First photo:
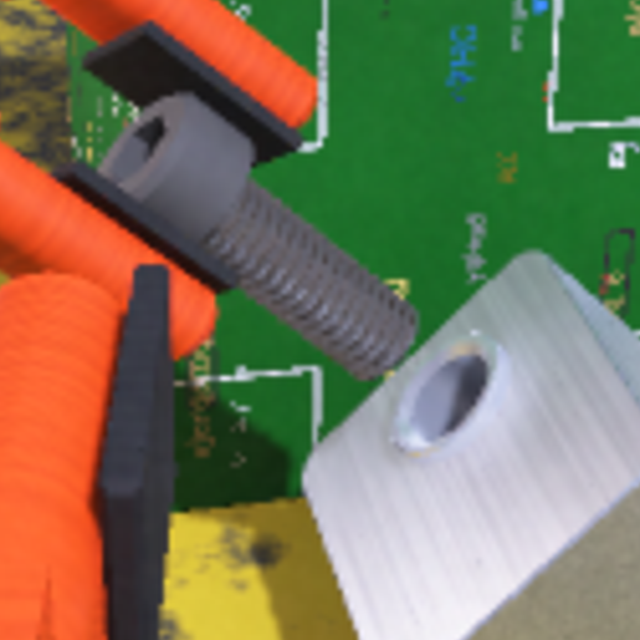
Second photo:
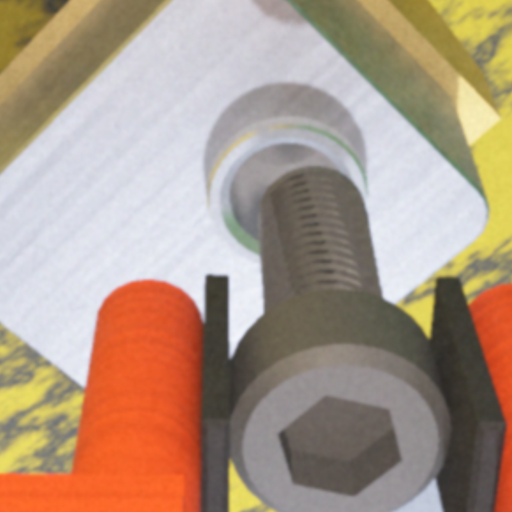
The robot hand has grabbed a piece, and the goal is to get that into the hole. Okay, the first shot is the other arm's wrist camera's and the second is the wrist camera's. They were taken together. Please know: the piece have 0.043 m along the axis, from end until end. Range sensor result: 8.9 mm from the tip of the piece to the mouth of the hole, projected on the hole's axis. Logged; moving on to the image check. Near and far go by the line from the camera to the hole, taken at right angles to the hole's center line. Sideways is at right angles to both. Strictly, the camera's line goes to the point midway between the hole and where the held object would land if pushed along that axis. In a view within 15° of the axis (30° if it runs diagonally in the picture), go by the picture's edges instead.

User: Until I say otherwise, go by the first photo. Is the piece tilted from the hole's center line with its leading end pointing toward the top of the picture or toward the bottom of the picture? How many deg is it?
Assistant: Up, 0.5°

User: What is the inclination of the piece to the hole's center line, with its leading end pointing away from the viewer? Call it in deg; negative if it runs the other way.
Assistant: -1.0

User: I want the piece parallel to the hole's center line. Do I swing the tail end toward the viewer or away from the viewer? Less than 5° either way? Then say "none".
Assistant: none

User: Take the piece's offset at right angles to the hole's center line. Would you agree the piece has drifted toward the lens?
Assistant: No

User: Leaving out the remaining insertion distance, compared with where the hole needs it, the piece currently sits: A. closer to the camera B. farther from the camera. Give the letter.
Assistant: B
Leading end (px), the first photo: [386, 343]
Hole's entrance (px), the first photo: [443, 392]
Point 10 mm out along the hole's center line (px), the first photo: [390, 350]
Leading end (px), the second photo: [312, 213]
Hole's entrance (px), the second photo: [287, 200]
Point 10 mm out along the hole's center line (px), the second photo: [291, 243]
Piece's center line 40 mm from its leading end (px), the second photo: [337, 426]
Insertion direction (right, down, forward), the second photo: [0.00, -0.58, 0.82]
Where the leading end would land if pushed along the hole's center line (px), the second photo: [308, 177]
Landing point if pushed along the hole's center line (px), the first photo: [433, 380]

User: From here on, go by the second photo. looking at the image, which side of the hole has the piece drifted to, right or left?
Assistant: right

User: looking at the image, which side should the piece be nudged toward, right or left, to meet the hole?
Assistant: left
